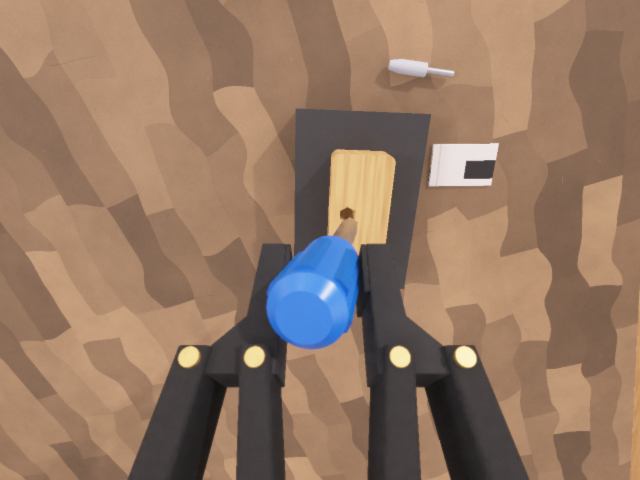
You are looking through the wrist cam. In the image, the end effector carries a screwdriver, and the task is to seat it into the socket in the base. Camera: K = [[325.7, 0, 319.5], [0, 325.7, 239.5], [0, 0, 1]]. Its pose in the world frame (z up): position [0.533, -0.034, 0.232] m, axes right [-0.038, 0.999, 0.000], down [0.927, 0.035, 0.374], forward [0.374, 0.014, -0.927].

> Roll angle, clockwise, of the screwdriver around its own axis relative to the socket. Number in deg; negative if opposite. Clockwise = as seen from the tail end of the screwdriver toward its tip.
-2
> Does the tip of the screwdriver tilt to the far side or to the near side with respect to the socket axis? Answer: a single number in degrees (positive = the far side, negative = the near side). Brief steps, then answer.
Tip at [349, 226]
50 mm back along its center line: [335, 254]
If it were straight, that would be at [361, 273]
The difference has a component of 22.9 px to the near side
At about 2.56 px/mm, that's 22.9 / 2.56 = 8.9 mm
Its tail end leans asin(8.9 / 50) = 10° that way, so its tip points to the far side
Final answer: 10
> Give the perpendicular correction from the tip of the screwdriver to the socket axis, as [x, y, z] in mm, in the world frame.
[4.7, 1.5, 0.0]
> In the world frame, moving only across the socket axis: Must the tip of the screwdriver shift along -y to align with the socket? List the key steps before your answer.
Move right ≈ 0.0 mm, along [-0.30, 0.95, 0.00]
Move to the far side ≈ 4.9 mm, along [0.95, 0.30, 0.00]
y: 0.0 × 0.95 + 4.9 × 0.3 = 1.5 mm
Final answer: no
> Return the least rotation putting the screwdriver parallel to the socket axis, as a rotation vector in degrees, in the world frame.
[-11, 7, 0]
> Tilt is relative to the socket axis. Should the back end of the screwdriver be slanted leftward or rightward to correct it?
It should be slanted rightward.
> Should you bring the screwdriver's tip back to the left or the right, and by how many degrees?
The left, 8°
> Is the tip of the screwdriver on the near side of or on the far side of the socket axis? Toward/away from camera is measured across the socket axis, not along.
near side
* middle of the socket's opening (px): [347, 215]
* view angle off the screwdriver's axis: 13 deg
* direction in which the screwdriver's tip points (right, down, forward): [0.19, -0.24, 0.95]
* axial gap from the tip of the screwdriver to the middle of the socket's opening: 32.3 mm
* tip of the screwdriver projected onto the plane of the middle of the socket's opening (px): [345, 207]
